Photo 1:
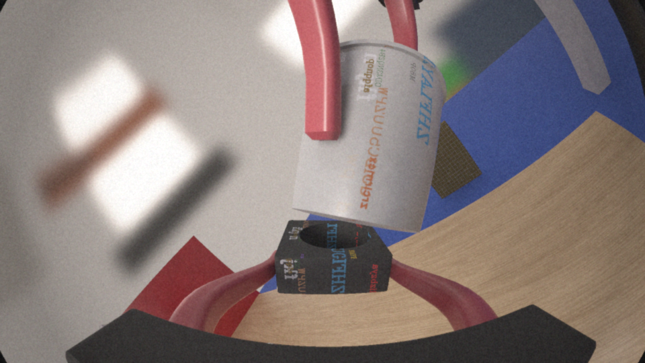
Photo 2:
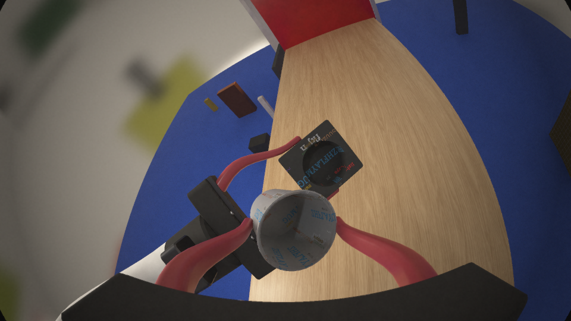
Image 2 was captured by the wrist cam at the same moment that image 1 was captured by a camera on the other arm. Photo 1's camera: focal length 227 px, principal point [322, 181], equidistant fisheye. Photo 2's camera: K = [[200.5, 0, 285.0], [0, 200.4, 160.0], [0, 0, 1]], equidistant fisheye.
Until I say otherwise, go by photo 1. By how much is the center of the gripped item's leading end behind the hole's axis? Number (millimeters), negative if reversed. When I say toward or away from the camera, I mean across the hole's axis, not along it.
-67.4
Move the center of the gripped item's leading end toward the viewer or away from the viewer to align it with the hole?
Away
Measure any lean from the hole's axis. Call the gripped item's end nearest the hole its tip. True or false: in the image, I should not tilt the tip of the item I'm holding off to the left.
True
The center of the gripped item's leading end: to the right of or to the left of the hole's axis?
Right
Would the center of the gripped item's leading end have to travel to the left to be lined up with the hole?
Yes
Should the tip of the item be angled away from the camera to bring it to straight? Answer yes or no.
yes
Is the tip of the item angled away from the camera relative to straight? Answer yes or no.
no
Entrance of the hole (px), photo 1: [335, 234]
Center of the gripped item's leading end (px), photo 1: [355, 222]
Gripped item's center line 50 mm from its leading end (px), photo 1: [375, 100]
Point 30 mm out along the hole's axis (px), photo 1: [336, 190]
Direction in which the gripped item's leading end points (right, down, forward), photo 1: [-0.21, 0.96, -0.17]
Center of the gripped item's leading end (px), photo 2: [275, 213]
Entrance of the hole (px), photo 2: [325, 163]
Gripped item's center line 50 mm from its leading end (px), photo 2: [297, 230]
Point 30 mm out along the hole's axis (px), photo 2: [331, 165]
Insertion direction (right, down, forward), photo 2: [0.00, -0.02, 1.00]
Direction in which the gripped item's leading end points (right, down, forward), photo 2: [-0.35, 0.01, 0.94]
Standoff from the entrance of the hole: 30.3 mm
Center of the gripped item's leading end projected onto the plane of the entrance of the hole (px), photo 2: [276, 205]
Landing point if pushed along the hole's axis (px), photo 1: [350, 292]
